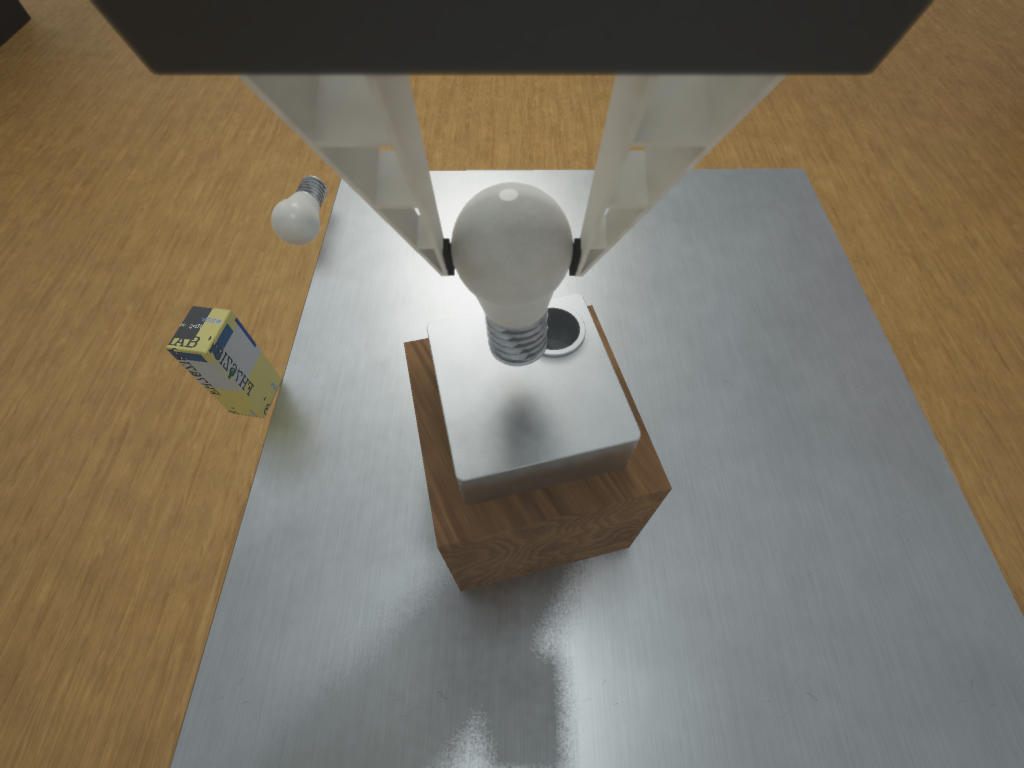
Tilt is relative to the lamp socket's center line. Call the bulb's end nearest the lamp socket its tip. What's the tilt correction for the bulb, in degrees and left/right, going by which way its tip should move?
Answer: 2° left
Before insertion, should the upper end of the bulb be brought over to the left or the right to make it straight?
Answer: right
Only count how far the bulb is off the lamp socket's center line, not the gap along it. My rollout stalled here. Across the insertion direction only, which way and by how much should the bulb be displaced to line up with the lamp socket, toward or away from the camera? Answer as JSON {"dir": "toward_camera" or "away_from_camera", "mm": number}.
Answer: {"dir": "away_from_camera", "mm": 25.5}
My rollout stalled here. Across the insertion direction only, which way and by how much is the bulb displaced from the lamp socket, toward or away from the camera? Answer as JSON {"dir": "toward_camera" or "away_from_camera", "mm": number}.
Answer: {"dir": "toward_camera", "mm": 25.5}
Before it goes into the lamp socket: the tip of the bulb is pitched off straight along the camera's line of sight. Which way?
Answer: Toward the lens
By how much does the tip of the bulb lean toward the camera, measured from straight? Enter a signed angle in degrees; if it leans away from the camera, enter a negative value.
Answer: 2°
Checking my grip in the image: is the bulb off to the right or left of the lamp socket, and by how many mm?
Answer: Left, 15.9 mm
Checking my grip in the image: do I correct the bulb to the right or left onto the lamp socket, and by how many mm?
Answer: Right, 15.9 mm
